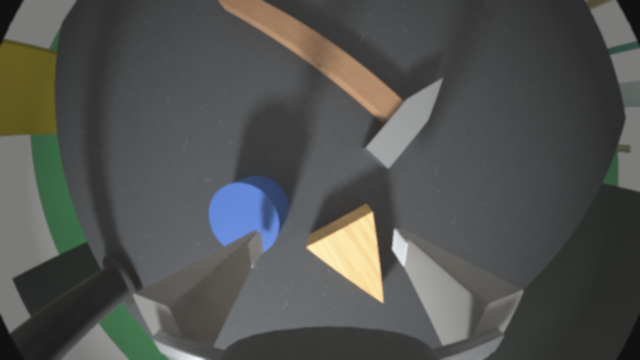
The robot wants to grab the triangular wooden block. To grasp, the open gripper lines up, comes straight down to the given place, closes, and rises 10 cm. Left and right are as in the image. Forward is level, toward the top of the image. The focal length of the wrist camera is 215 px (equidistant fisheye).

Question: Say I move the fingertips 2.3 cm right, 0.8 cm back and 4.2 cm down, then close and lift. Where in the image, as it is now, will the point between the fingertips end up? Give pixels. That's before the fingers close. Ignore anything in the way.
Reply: (353, 231)

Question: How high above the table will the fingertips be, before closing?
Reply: 0.8 cm

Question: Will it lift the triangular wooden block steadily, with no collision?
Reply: Yes.

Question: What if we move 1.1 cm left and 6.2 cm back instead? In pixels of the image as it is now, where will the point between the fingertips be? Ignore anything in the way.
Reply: (312, 309)

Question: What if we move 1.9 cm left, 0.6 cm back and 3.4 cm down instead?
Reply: (304, 231)

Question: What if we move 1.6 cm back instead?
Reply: (327, 262)

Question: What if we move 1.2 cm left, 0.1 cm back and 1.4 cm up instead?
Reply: (308, 252)

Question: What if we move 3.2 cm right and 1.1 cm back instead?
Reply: (372, 255)

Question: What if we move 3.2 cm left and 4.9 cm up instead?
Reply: (262, 280)

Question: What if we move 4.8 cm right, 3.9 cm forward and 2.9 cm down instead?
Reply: (389, 179)

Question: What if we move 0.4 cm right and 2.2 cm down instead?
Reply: (332, 230)
